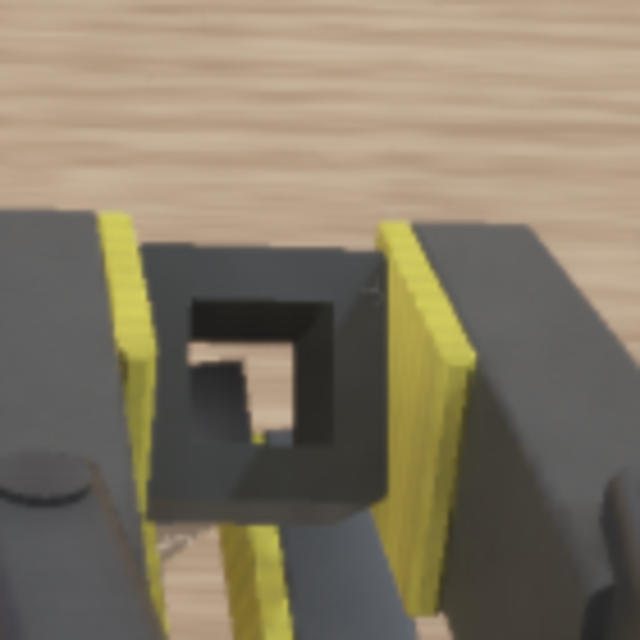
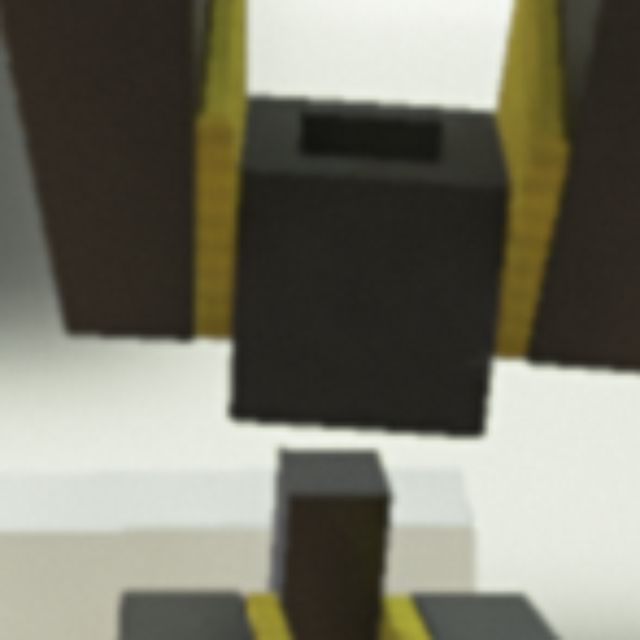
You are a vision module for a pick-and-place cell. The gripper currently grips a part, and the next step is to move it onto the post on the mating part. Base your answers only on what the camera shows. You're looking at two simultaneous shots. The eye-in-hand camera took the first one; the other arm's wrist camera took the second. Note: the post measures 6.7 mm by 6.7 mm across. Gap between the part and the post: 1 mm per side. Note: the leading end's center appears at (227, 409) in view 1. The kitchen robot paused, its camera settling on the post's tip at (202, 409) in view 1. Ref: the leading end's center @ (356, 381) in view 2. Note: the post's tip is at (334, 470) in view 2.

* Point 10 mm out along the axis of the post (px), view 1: (220, 388)
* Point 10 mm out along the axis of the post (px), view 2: (344, 325)
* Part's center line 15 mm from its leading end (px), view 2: (372, 150)
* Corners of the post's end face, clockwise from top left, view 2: (276, 447), (378, 448), (393, 495), (287, 494)
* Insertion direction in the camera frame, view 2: [0.00, 0.84, 0.54]
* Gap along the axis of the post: 6.6 mm
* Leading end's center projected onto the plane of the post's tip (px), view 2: (348, 477)
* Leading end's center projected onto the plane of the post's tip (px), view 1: (215, 422)
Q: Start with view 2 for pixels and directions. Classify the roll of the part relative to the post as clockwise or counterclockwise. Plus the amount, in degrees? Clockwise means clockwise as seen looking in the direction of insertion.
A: Clockwise, 7°
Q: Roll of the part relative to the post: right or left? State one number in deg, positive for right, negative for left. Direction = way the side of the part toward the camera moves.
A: -7
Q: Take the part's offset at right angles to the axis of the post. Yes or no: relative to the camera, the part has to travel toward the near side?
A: No
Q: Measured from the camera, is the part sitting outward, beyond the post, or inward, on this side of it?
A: Inward
